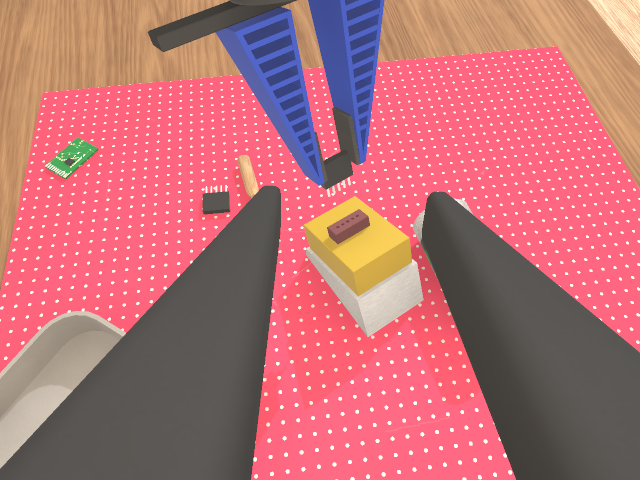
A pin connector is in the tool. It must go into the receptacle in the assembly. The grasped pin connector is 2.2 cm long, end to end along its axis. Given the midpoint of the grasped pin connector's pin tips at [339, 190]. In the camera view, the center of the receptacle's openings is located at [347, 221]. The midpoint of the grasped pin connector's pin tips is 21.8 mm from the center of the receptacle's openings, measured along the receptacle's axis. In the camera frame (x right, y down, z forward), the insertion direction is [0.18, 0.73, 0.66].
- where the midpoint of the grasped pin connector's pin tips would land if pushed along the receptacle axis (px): [345, 219]
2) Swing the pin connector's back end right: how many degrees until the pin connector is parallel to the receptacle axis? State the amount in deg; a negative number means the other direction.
-0.3
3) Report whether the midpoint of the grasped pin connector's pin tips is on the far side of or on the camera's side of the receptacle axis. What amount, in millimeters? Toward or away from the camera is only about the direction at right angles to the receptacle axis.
far side, 2.1 mm
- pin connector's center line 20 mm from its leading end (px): [333, 161]
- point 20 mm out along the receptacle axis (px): [342, 194]
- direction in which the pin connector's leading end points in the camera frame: [0.18, 0.70, 0.69]
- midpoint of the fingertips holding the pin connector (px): [334, 168]
